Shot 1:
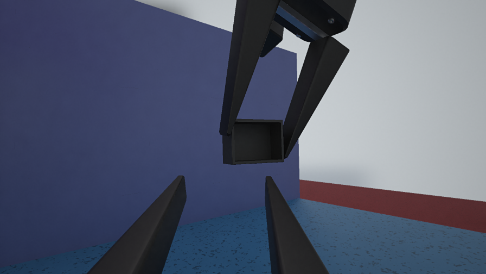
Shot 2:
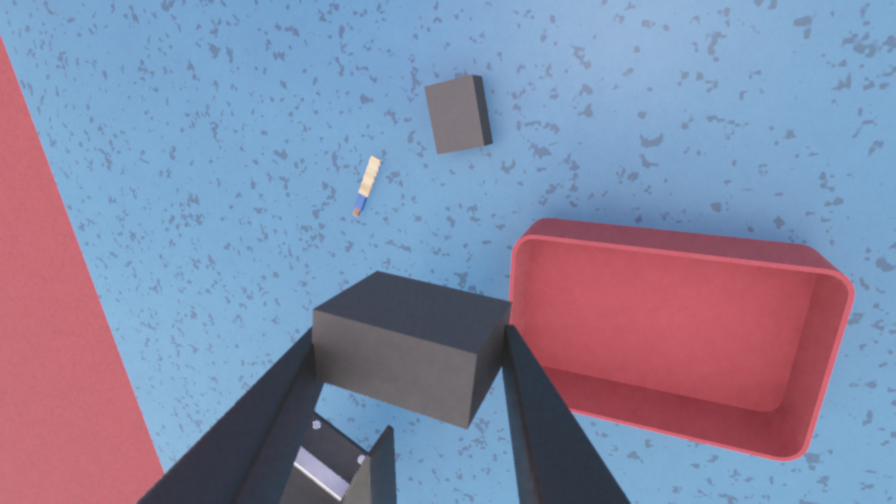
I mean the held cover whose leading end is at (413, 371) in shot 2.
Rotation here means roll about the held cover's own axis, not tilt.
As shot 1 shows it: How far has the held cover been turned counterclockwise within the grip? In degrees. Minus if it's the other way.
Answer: 20
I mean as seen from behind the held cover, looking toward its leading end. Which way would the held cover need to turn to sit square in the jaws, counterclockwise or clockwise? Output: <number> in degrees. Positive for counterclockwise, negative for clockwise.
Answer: 20
